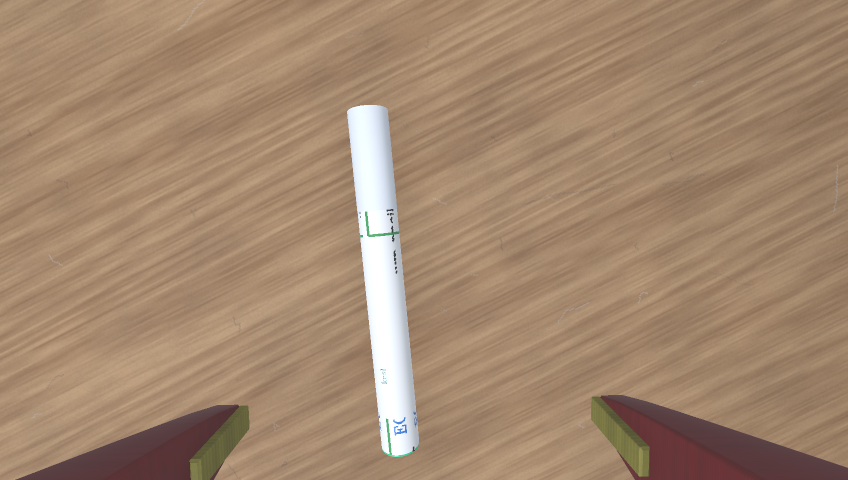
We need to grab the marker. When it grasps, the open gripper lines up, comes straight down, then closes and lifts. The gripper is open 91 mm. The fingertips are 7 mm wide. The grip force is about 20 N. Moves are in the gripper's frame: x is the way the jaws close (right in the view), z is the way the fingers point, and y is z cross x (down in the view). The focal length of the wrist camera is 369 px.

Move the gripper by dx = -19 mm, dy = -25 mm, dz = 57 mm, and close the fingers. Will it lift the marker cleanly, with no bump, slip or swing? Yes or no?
Yes

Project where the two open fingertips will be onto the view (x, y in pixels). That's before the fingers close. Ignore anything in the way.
(262, 284) and (482, 280)

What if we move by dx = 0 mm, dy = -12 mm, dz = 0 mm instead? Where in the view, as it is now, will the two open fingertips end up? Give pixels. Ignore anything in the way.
(247, 372) and (590, 363)

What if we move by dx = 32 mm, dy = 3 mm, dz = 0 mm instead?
(372, 425) and (708, 416)

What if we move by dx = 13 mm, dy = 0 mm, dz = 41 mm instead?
(334, 355) and (573, 350)

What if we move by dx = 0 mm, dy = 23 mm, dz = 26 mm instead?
(287, 441) and (554, 433)
